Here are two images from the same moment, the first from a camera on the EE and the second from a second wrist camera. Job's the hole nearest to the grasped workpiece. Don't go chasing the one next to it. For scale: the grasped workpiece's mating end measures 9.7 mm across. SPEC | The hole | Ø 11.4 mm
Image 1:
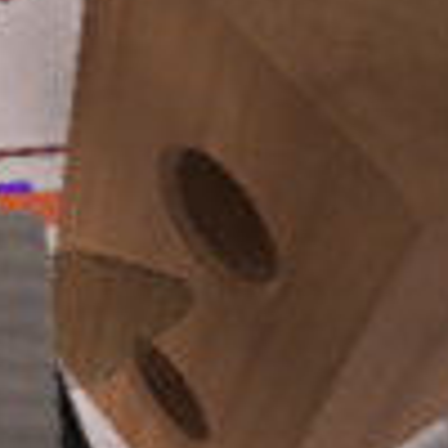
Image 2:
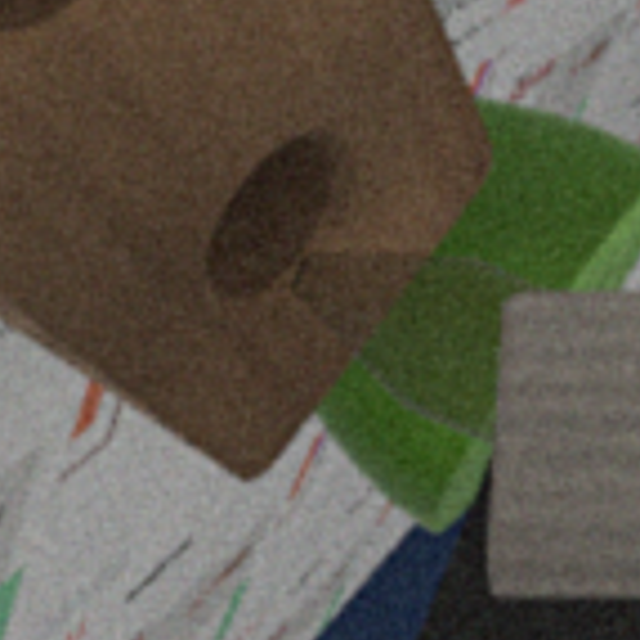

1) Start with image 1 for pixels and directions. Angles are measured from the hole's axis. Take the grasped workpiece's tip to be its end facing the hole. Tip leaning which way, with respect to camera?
Away from the camera.

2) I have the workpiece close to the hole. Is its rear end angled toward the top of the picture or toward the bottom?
Top

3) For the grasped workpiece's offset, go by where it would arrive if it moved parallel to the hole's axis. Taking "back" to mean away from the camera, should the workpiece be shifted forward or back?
forward

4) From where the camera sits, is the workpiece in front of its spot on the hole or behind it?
behind

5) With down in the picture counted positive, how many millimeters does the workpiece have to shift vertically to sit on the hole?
-3 mm

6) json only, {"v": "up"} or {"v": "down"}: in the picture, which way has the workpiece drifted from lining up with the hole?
{"v": "down"}
